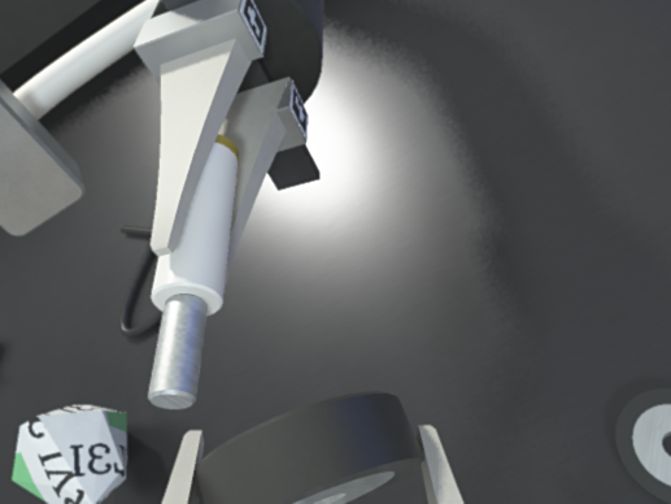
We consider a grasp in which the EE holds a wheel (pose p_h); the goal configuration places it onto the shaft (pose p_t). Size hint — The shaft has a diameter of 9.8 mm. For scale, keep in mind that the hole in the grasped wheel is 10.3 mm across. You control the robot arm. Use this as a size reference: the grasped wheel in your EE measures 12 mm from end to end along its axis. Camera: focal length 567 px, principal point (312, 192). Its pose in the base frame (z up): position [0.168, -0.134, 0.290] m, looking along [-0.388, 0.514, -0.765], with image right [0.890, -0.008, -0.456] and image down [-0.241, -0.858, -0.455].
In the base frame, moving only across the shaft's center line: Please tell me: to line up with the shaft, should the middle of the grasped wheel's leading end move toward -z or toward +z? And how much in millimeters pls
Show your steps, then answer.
Move to the right ≈ -26.2 mm, along [0.82, -0.02, -0.57]
Move away from the viewer ≈ 3.5 mm, along [-0.57, -0.16, -0.81]
z: -26.2 × -0.57 + 3.5 × -0.81 = 12.1 mm
Answer: 12.1 mm +z
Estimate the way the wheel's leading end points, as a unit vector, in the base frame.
[-0.32, 0.94, 0.08]
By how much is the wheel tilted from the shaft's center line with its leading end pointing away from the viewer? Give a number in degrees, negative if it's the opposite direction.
-2
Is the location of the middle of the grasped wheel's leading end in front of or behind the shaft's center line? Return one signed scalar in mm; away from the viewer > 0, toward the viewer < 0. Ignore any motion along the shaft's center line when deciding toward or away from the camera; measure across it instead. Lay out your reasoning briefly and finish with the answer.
Leading end at (299, 436), shaft at (171, 402)
Gap along the axis ≈ 7.1 mm
Pushed straight on, it lands at (299, 401)
Its miss has a component of 6.2 px toward the viewer
Scale that way ≈ 1.76 px/mm
Offset = 6.2 / 1.76 = 3.5 mm
Answer: -3.5
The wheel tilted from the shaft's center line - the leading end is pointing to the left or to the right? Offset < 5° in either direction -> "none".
left
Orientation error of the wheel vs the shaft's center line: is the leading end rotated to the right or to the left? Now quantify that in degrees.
19° left
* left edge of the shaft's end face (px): (150, 401)
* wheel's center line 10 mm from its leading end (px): (315, 490)
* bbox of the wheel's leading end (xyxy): [193, 389, 397, 479]
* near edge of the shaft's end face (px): (170, 394)
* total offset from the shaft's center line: 26.4 mm
